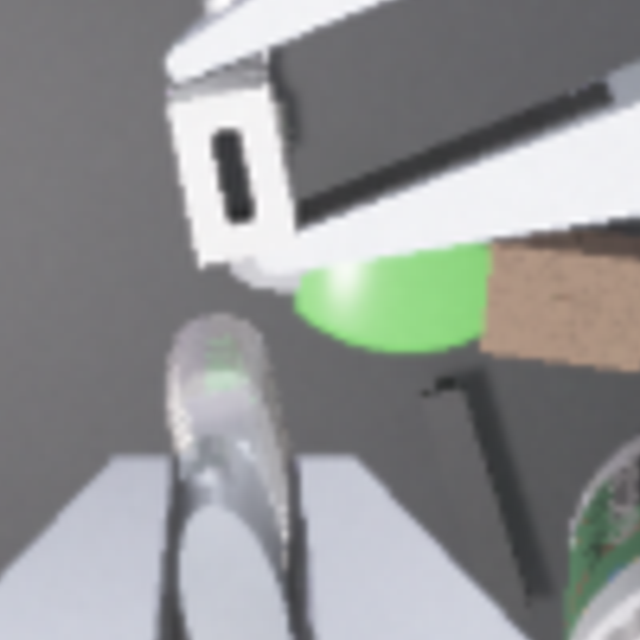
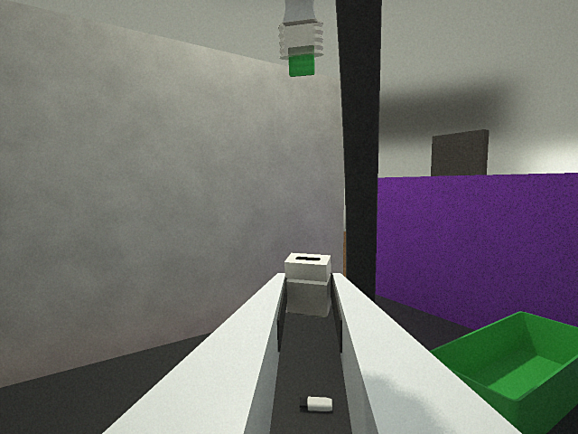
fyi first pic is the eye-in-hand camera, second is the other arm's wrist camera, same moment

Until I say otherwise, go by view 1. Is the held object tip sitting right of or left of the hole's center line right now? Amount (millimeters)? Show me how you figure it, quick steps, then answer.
Tip at [234, 392], hole at [233, 176]
Gap along the axis ≈ 69.7 mm
Pushed straight in, it lands at [233, 175]
Its miss has a component of 0.1 px left
Scale that way ≈ 9.8 px/mm
Offset = 0.1 / 9.8 = 0.0 mm
=> 0.0 mm

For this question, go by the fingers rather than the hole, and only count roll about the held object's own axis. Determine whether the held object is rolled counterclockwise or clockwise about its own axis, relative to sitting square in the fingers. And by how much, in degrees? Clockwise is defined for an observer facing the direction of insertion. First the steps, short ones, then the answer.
Across its tip, its midline runs from [220, 395] to [248, 389]
Square in the fingers, that would run from [220, 392] to [248, 392]
So it's rolled about 13° counterclockwise
=> 13° counterclockwise

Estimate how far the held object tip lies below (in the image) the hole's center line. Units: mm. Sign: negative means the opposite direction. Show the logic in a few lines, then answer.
Tip at [234, 392], hole at [233, 176]
Gap along the axis ≈ 69.7 mm
Pushed straight in, it lands at [233, 175]
Its miss has a component of 0.7 px up in the image
Scale that way ≈ 9.53 px/mm
Offset = 0.7 / 9.53 = 0.1 mm
=> -0.1
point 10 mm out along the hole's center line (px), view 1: [233, 199]
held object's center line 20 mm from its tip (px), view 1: [234, 492]
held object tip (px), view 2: [302, 75]
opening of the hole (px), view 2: [307, 258]
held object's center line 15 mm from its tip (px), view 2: [300, 28]
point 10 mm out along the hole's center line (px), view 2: [307, 235]
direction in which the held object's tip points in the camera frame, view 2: [0.05, 0.97, 0.26]
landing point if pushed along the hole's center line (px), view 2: [308, 258]

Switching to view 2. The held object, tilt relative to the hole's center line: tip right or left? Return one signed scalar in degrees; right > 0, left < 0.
0
